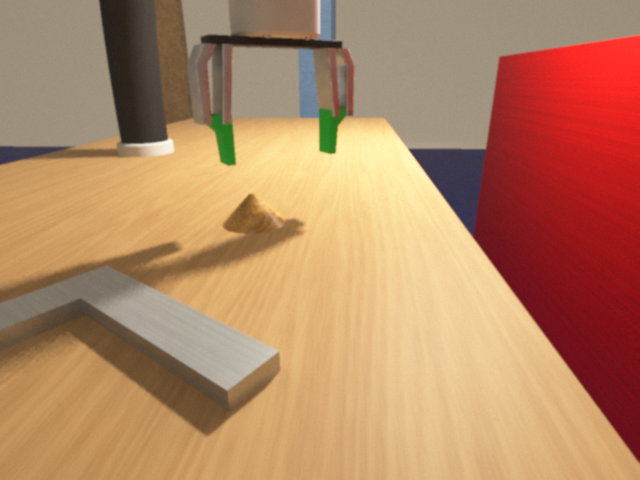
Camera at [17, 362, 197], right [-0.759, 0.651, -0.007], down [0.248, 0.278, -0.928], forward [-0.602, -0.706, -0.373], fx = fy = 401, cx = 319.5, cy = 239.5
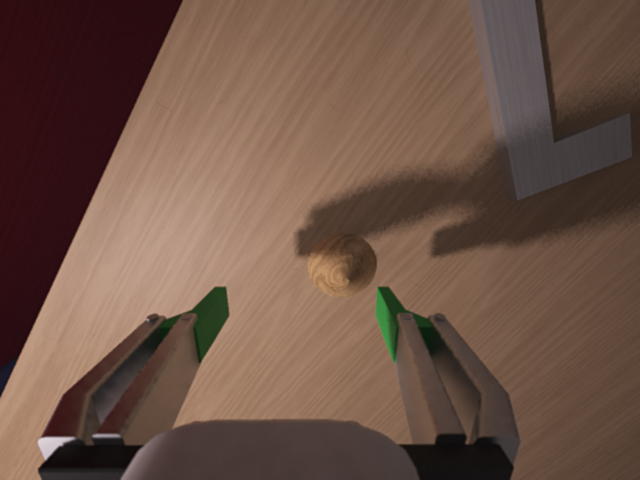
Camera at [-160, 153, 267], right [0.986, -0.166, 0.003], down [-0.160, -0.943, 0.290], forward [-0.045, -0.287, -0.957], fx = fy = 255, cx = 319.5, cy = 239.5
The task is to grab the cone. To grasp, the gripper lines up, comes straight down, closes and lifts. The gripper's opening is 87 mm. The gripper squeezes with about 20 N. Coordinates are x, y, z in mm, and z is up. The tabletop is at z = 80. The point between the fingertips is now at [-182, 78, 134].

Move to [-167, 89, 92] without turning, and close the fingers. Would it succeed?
No.

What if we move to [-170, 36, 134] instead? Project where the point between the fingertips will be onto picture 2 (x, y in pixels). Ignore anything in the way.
[333, 356]

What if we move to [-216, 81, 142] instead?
[240, 312]

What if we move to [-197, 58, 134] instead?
[285, 333]

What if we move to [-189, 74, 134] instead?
[291, 307]

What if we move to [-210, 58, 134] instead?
[264, 335]

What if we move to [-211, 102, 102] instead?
[258, 253]

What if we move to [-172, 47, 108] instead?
[326, 318]

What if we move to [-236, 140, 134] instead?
[180, 212]
